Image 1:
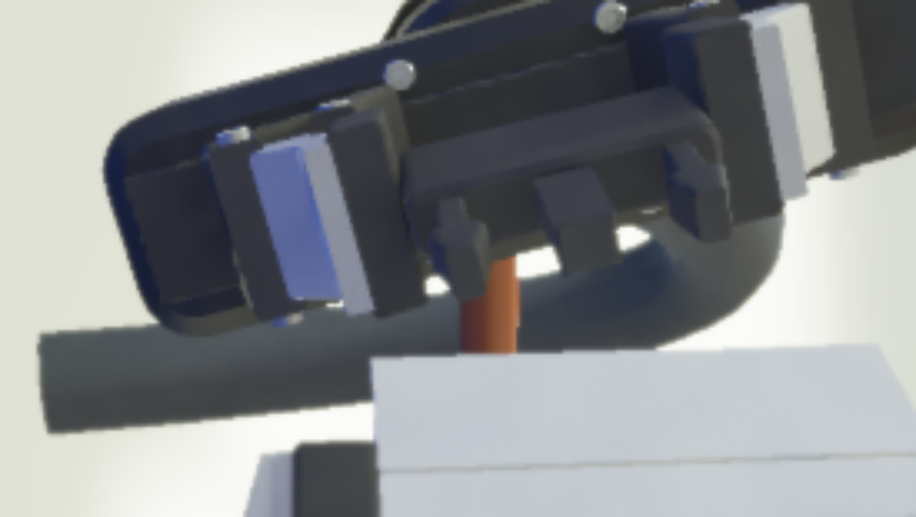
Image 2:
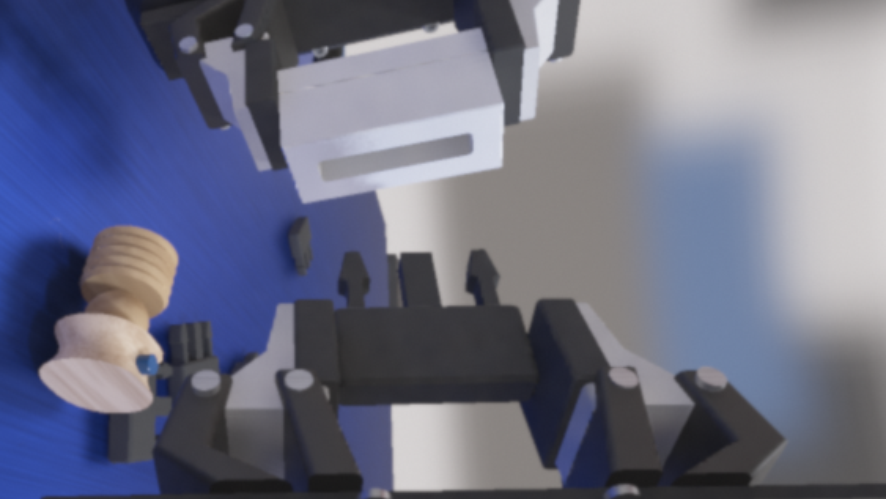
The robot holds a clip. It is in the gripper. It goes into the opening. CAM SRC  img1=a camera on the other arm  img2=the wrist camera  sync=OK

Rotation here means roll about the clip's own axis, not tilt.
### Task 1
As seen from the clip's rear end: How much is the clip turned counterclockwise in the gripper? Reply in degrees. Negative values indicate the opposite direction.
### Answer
2
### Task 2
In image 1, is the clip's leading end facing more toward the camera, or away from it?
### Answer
Toward
